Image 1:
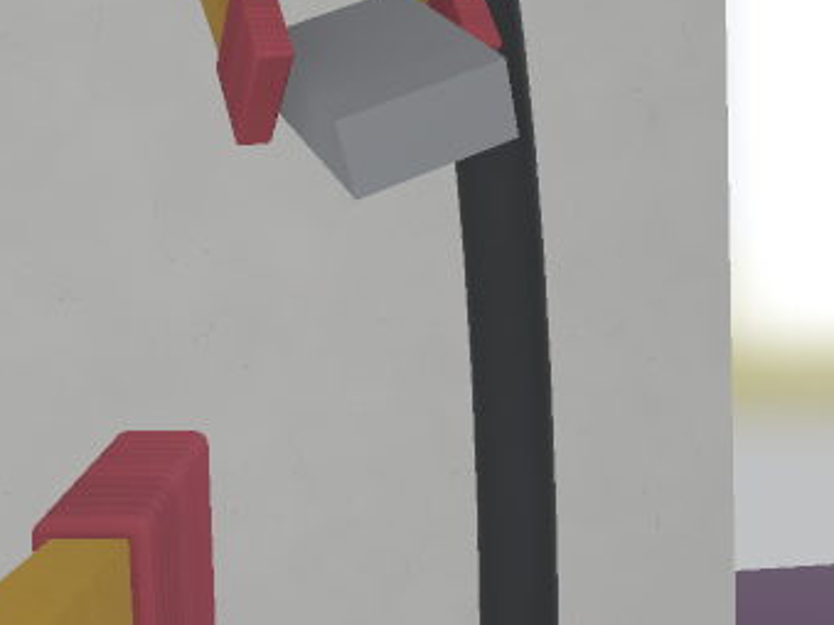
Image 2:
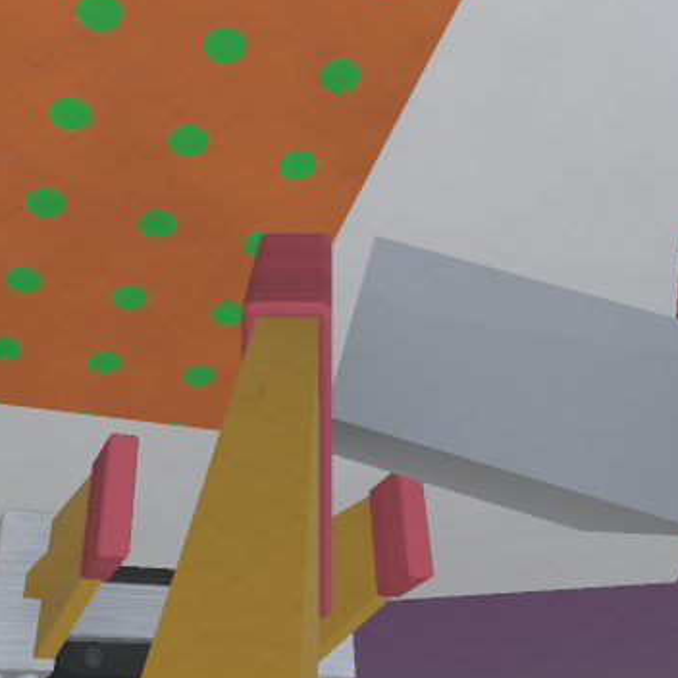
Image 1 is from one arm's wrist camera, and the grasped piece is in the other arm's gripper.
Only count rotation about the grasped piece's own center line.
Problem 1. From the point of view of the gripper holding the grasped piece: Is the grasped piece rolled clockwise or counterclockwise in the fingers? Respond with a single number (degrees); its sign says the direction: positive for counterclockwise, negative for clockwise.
-16
